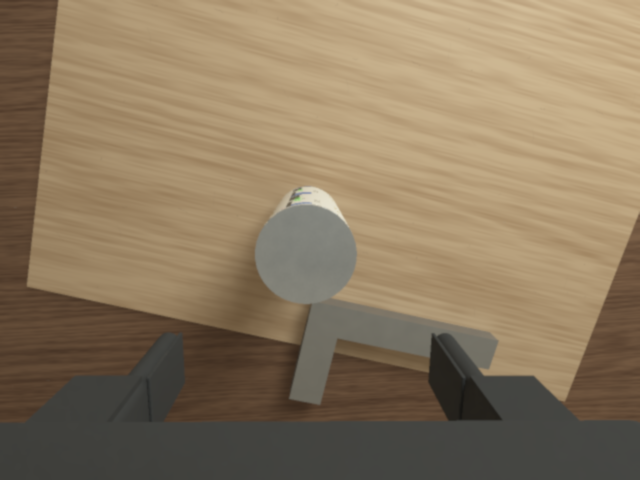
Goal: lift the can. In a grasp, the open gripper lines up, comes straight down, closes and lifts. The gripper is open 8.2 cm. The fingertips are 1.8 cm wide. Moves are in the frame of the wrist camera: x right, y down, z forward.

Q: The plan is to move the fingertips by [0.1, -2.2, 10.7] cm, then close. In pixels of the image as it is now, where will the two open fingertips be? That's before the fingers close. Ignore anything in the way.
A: [244, 269] and [383, 270]

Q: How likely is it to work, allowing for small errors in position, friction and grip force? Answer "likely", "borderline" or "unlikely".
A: likely

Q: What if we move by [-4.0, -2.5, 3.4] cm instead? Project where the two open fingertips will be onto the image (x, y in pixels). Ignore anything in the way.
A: [115, 273] and [313, 274]

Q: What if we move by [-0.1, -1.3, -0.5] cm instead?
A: [176, 321] and [432, 322]
